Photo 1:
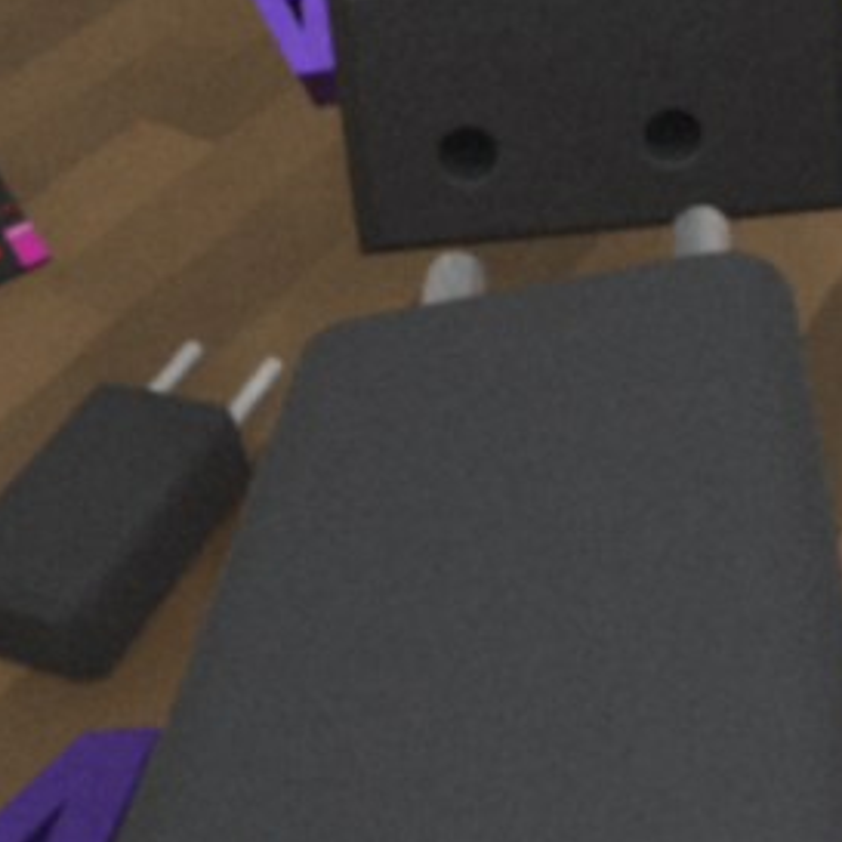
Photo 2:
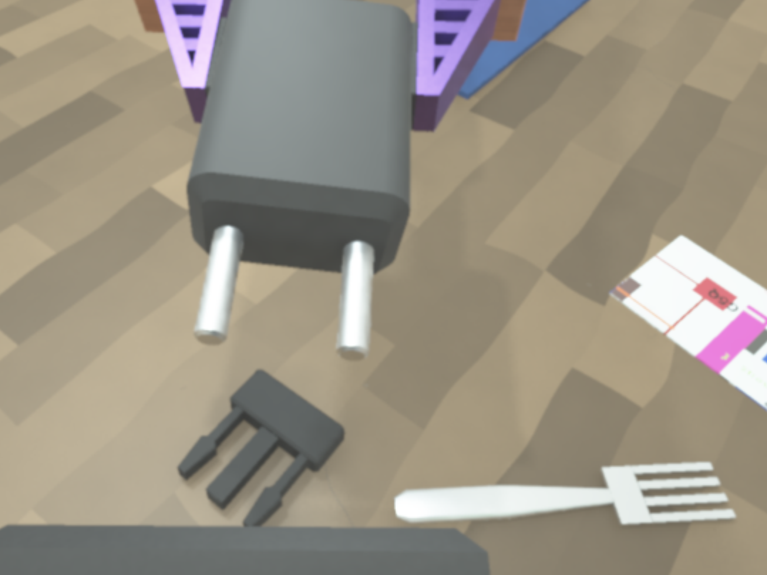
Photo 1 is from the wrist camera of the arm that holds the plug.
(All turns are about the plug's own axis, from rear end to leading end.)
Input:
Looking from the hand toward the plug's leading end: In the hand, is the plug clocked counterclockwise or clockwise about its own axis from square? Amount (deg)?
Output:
Counterclockwise, 8°

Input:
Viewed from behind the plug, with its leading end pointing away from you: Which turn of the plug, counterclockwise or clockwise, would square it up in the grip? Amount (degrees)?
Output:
Clockwise, 8°
